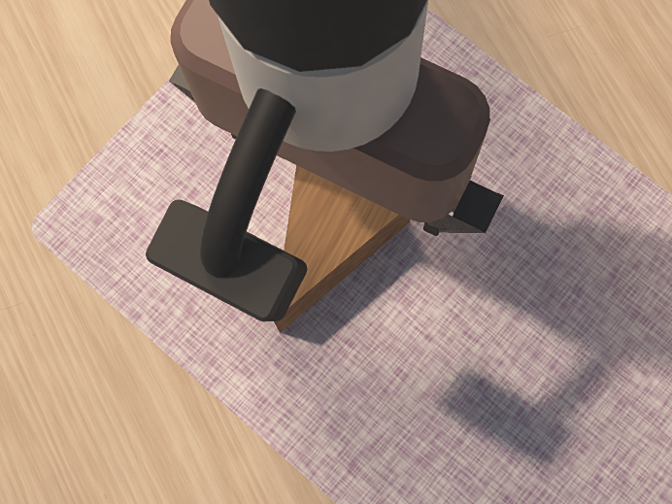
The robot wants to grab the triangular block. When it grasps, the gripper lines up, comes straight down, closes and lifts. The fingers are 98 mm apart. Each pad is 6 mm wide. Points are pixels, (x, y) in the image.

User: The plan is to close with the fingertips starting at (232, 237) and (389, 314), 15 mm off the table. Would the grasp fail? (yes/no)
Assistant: no
